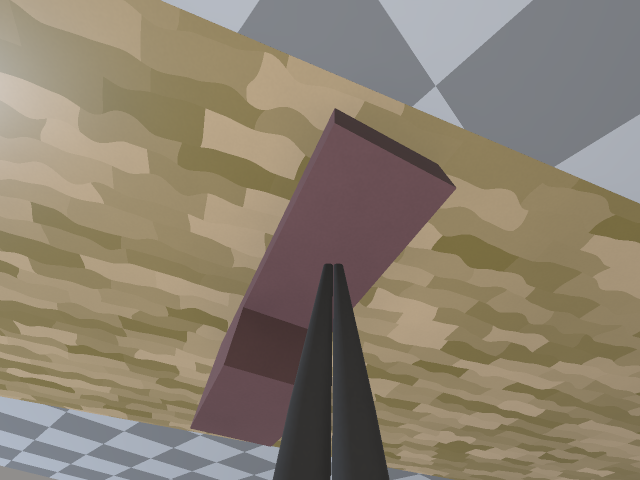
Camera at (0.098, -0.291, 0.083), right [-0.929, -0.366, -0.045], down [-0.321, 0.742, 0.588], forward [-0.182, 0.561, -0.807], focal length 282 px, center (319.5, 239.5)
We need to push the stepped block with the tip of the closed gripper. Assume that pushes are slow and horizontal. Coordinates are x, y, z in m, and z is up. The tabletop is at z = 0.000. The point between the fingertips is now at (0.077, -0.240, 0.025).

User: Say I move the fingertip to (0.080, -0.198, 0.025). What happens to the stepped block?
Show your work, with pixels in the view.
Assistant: The push goes from (333, 275) to (278, 351).
In the view, it goes mostly down.
The center of mass is at (283, 326). Projected to the push's height, it's at (279, 350).
The push's line passes through the center of mass.
Pushing down, through the center of mass, slides it with almost no turn.
Answer: It slides along with almost no turn.

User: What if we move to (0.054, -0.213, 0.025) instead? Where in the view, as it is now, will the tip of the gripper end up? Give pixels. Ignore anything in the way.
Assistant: (363, 348)

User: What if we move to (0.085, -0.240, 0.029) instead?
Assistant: (304, 275)
